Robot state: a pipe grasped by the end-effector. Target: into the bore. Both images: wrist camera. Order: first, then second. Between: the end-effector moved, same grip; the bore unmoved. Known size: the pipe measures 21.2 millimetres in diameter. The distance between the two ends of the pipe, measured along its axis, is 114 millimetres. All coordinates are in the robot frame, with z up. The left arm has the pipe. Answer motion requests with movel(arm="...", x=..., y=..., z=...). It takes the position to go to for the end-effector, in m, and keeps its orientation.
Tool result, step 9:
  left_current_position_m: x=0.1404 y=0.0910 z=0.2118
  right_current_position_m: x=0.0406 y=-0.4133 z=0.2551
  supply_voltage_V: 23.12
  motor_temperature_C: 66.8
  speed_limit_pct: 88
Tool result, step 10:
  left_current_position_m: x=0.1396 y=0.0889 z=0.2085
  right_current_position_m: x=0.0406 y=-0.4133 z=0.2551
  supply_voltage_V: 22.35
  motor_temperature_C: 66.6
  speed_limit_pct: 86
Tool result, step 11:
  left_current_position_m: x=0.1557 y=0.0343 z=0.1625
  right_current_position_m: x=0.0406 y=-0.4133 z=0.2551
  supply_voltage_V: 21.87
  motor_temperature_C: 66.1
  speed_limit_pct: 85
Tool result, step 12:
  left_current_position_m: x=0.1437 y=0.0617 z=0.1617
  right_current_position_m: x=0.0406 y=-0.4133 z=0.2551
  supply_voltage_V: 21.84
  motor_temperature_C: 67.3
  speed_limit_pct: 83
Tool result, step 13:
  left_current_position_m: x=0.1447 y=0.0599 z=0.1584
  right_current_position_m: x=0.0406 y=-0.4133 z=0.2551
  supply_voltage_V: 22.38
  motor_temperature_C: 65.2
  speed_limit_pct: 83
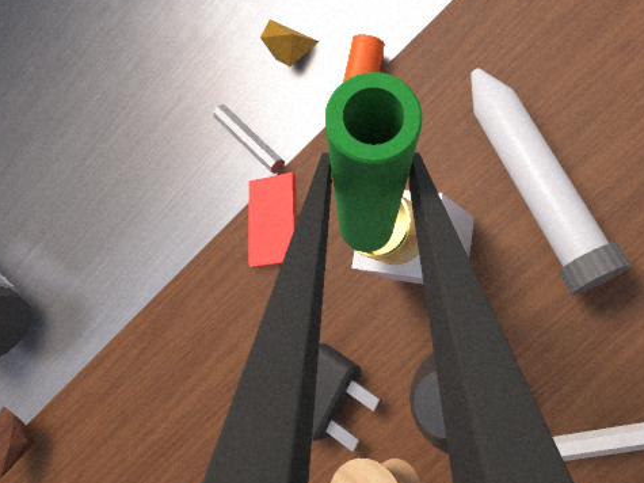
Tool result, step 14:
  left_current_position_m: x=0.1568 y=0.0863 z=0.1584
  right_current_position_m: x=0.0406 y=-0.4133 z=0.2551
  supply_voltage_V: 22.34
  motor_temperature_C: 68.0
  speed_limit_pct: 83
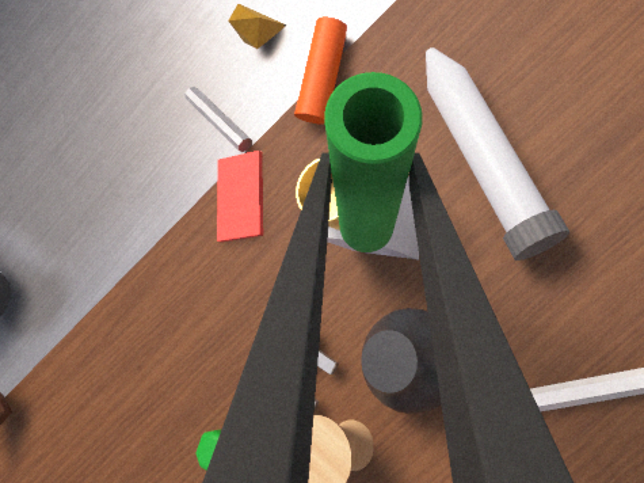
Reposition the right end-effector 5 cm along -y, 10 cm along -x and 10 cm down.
movel(arm="right", x=-0.0594, y=-0.4633, z=0.1551)
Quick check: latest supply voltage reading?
22.34 V
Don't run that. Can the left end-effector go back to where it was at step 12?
movel(arm="left", x=0.1437, y=0.0617, z=0.1617)
